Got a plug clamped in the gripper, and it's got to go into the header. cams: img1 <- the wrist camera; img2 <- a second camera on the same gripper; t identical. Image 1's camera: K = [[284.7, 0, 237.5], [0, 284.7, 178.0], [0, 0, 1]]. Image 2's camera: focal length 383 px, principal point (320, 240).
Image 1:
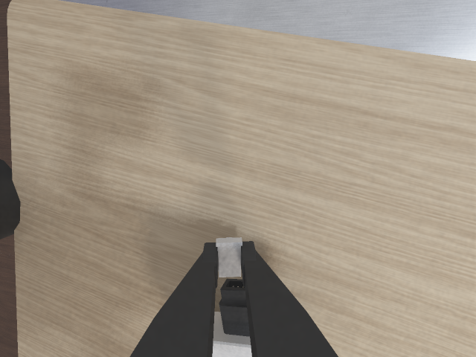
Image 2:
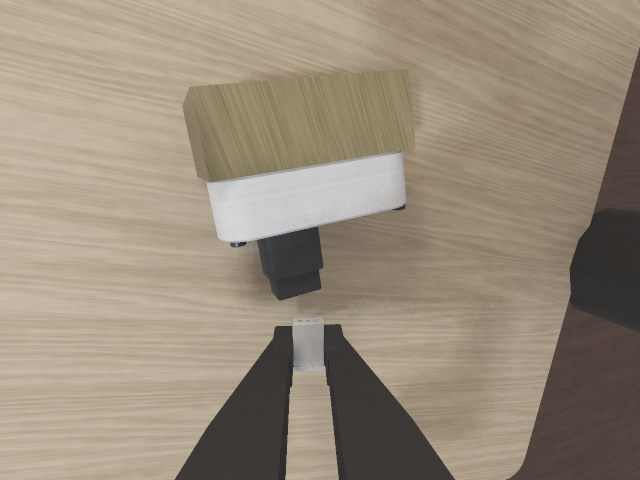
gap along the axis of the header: 0.0103 m

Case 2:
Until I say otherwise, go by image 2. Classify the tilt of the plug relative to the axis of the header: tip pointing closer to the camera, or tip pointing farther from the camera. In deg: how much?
farther, 2°
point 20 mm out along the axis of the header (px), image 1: (232, 251)
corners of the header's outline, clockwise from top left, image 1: (229, 280), (249, 281), (246, 287), (225, 286)
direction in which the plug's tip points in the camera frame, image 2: [-0.02, -0.98, -0.22]
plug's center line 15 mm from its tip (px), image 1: (229, 248)

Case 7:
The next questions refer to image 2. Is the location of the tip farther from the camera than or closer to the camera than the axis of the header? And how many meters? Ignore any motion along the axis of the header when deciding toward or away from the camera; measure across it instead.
closer, 0.0068 m
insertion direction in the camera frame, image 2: [-0.14, -0.96, -0.25]
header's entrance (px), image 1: (237, 284)
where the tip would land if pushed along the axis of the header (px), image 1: (232, 291)
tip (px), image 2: (307, 320)
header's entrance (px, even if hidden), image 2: (296, 290)
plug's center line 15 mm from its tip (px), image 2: (308, 355)
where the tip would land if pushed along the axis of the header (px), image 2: (304, 296)
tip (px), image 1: (229, 274)

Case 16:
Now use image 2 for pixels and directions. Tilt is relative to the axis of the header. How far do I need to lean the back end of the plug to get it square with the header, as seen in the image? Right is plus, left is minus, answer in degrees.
7°

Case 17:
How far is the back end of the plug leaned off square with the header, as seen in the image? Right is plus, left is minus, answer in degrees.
-7°

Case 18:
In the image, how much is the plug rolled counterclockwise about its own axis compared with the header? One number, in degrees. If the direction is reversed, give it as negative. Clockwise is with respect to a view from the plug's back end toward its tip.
20
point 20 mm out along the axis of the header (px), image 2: (303, 335)

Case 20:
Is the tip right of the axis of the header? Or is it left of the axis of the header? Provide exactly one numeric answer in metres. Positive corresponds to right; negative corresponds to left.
0.0026

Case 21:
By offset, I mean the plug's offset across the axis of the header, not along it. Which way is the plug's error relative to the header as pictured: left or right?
Right

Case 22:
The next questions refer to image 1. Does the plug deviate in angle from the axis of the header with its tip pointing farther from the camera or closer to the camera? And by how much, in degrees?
farther, 2°
